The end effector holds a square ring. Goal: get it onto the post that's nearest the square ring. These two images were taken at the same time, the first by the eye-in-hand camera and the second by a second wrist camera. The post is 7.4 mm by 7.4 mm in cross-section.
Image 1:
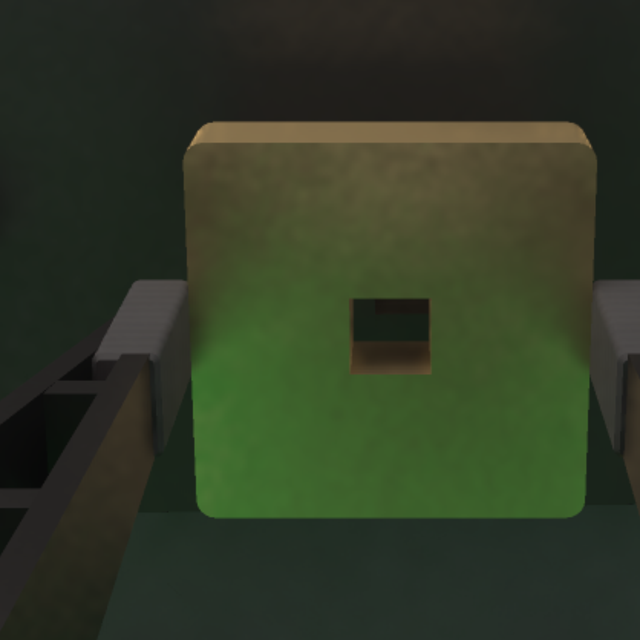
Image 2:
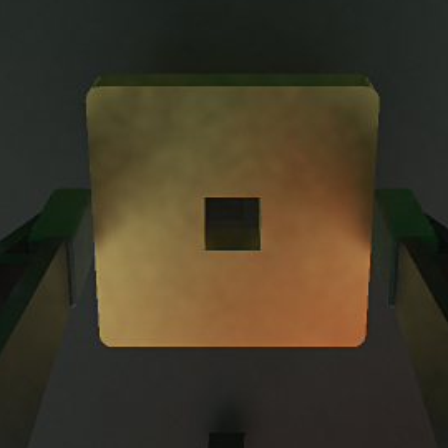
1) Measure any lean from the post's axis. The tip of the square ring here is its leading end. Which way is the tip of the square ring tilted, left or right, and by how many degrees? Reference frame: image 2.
Left, 1.8 degrees
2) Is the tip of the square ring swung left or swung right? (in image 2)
It's swung left.
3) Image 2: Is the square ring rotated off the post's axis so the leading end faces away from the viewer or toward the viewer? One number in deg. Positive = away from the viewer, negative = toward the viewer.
-4.1
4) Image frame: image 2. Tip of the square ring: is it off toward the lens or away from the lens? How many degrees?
Toward the lens, 4.1°
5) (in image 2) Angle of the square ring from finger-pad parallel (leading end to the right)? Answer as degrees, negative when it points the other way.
0.0
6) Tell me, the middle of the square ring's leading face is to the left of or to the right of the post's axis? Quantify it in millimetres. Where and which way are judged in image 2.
right, 2 mm
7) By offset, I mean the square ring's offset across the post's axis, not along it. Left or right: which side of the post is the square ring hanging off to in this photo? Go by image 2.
right
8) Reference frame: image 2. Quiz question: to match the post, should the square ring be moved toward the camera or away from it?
Away from it
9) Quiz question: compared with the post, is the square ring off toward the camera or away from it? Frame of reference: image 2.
Toward it
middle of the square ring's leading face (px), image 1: (391, 305)
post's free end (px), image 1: (405, 285)
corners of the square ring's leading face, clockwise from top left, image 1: (195, 121), (586, 121), (574, 477), (208, 477)
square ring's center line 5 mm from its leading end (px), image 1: (390, 321)
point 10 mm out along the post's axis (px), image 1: (408, 323)
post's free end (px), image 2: (222, 199)
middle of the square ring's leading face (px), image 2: (232, 203)
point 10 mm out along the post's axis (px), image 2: (220, 216)
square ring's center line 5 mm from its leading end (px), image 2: (232, 214)
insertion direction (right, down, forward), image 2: [0.02, -0.29, 0.96]
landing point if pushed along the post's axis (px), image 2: (233, 196)
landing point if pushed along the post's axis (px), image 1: (390, 289)
